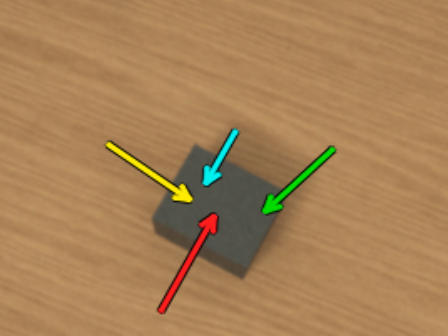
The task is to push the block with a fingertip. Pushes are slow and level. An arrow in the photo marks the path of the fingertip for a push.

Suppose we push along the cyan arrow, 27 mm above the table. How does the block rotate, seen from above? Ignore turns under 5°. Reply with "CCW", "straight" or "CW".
CCW
